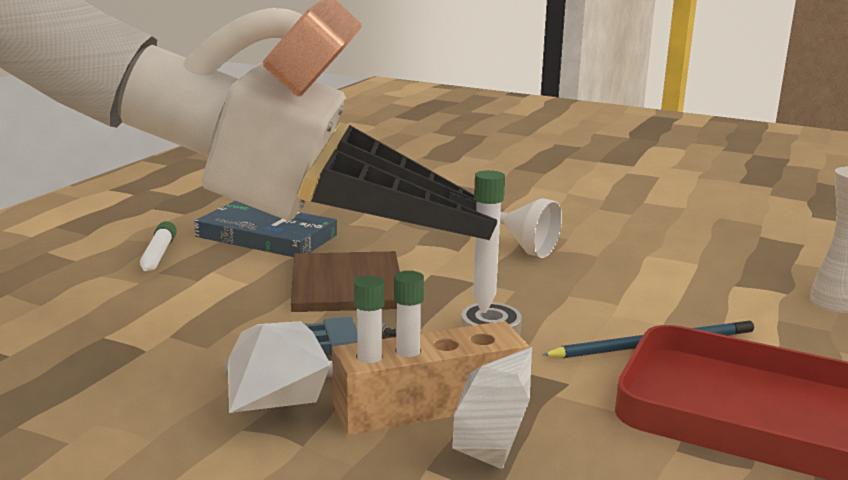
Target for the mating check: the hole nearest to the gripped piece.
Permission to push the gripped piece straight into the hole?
Yes. It's lined up and straight, so guide it straight in.

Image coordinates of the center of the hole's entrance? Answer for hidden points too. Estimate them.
(482,338)

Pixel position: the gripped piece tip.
(483,311)

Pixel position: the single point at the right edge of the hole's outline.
(494,339)

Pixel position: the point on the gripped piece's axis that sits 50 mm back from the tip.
(487,225)

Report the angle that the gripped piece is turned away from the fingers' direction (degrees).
70 degrees

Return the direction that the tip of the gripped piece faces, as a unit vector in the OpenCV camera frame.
[-0.02, 0.93, 0.37]

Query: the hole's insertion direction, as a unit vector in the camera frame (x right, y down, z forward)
[-0.02, 0.93, 0.37]

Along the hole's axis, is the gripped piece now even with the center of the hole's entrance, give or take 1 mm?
No

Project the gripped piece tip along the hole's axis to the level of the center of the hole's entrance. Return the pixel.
(482,338)
